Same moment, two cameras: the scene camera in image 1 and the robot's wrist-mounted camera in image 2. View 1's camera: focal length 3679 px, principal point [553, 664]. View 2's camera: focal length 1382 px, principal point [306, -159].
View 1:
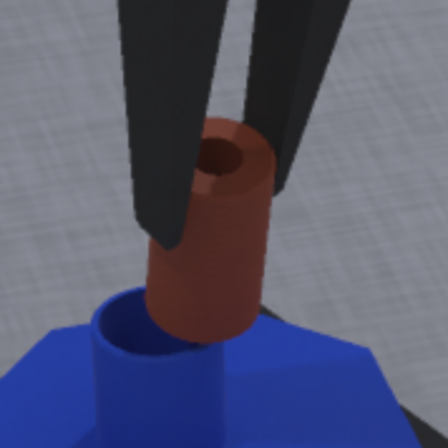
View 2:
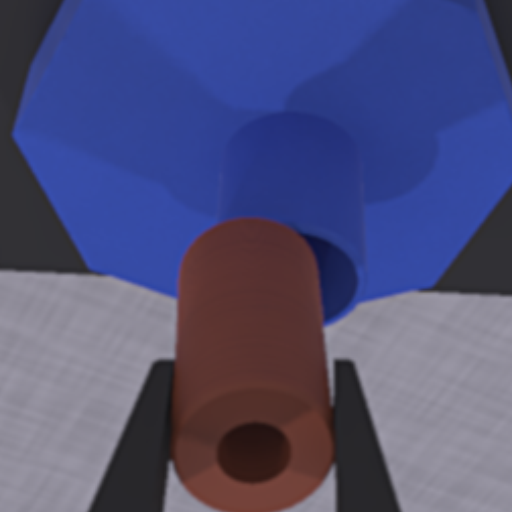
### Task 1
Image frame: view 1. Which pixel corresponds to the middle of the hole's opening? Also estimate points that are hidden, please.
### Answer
[156, 321]
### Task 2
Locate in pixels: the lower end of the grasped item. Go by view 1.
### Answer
[202, 300]
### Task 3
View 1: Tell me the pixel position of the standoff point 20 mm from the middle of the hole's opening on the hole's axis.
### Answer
[150, 209]
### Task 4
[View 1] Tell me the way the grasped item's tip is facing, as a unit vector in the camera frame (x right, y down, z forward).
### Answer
[-0.14, 0.61, 0.78]
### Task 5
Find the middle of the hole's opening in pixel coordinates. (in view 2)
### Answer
[289, 281]
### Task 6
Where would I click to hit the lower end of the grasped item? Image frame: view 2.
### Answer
[248, 277]
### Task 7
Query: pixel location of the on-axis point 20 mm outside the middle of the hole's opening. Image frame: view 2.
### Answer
[288, 416]
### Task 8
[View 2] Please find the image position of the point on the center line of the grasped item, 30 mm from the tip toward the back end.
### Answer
[254, 453]
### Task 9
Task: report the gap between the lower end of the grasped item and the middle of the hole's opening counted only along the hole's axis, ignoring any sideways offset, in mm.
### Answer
3.8 mm
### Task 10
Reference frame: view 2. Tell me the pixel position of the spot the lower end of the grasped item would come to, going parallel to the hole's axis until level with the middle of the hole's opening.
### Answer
[249, 254]
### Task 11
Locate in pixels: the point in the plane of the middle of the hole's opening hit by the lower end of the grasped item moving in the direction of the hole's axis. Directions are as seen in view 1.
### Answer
[203, 321]
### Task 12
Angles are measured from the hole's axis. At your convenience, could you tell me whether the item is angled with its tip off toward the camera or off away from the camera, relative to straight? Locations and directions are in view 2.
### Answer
Away
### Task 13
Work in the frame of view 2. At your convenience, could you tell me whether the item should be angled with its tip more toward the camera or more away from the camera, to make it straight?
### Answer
Toward
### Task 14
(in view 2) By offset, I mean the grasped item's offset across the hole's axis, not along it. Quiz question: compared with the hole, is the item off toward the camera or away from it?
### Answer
Toward it
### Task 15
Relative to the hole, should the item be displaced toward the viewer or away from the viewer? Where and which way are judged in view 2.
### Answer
Away from the viewer
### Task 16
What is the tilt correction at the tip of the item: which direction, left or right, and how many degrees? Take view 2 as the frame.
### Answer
Right, 3°
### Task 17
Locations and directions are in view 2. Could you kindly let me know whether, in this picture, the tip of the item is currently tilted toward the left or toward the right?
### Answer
The tip is tilted toward the left.
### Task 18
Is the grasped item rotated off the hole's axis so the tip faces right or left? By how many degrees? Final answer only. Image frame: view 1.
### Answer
Left, 5°
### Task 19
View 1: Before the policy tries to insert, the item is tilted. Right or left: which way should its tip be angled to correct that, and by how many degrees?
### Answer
Right, 5 degrees
